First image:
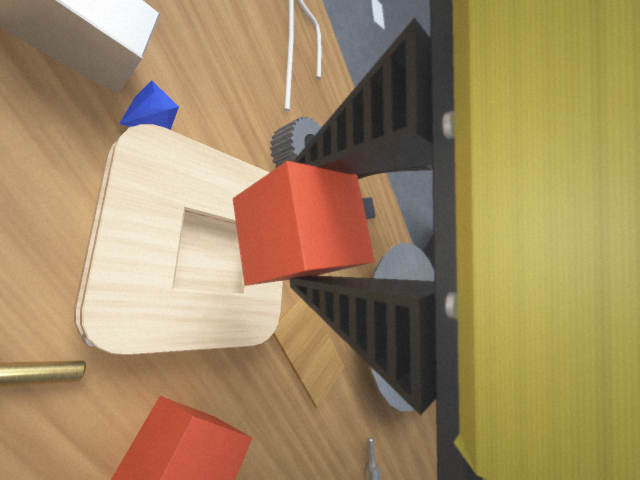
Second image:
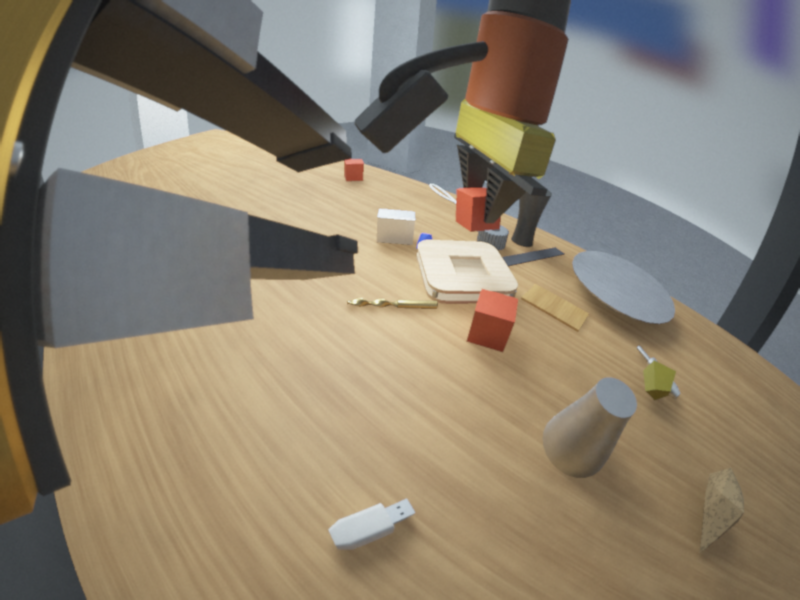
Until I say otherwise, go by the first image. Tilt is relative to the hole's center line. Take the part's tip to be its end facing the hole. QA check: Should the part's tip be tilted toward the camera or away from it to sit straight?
The tip should be tilted 3° toward the camera.
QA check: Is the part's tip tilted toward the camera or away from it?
The tip is tilted 3° away from the camera.
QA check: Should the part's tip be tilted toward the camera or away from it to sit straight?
The tip should be tilted 3° toward the camera.
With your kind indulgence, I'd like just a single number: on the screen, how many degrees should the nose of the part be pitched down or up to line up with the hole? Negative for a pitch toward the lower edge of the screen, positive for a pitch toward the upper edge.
+8°
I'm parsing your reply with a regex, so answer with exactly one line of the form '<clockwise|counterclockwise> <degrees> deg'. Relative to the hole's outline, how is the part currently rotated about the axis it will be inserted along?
counterclockwise 11 deg
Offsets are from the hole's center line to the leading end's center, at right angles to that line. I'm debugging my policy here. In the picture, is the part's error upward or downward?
Upward
